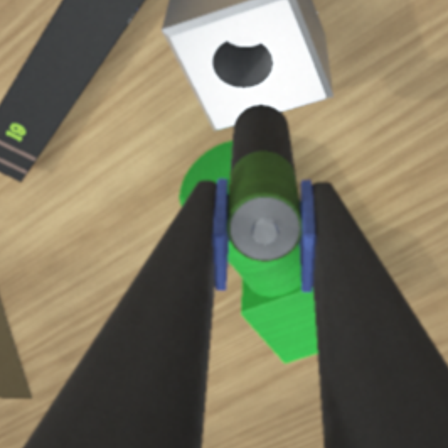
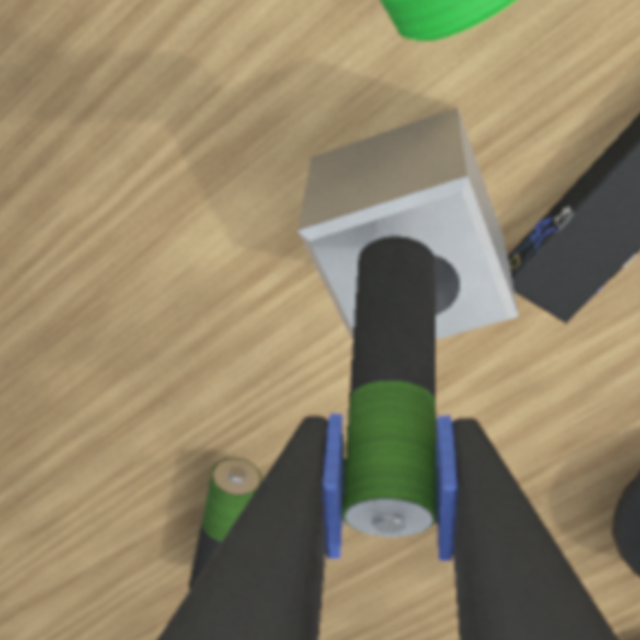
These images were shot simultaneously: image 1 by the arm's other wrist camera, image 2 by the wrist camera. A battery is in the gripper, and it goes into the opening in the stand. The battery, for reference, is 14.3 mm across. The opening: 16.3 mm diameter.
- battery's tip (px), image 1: (261, 129)
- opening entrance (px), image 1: (242, 63)
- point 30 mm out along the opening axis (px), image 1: (238, 137)
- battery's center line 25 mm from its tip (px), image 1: (262, 171)
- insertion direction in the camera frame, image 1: [0.03, -0.54, 0.84]
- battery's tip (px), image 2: (396, 260)
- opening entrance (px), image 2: (420, 286)
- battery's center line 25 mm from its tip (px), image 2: (393, 375)
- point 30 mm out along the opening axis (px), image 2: (424, 384)
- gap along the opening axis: 10.6 mm
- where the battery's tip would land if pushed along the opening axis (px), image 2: (396, 230)
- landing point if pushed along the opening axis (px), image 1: (261, 104)
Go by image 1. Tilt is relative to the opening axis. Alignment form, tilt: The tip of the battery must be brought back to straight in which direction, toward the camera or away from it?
The tip must be brought back 17° toward the camera.
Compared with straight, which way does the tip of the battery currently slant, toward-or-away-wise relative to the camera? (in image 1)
Away from the camera
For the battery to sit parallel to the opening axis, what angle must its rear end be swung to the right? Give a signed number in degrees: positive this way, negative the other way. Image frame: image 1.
-1
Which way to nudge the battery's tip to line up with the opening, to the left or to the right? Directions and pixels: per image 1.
left
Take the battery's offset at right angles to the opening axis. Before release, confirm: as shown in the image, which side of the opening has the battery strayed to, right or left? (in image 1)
Right
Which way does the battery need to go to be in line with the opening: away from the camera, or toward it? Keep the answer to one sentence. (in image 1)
It needs to go toward the camera.
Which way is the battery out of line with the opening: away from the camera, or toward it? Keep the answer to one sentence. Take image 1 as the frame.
It is out of line away from the camera.
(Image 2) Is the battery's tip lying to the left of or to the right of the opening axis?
left
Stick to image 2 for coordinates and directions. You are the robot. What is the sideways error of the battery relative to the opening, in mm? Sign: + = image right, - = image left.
-4.4 mm
